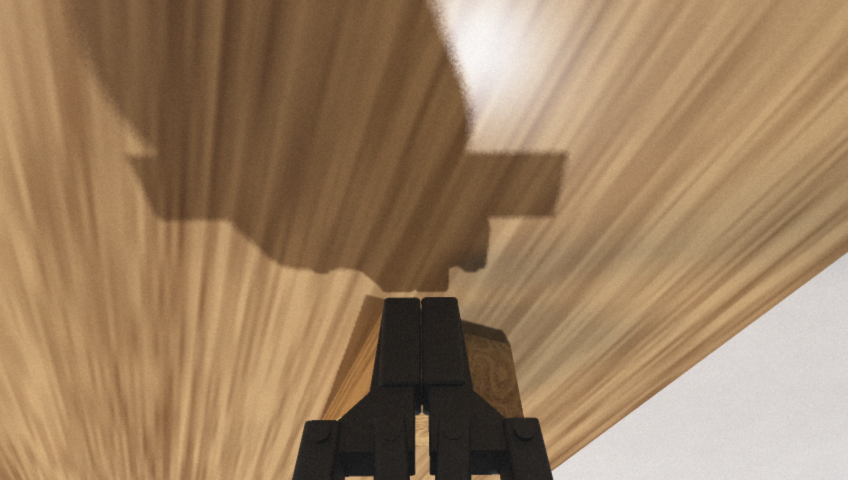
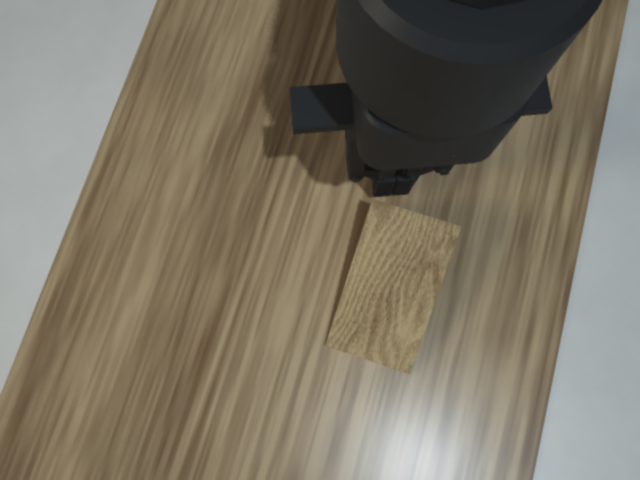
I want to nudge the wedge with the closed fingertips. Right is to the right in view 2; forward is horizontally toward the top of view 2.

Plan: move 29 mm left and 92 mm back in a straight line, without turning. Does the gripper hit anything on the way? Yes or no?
Yes
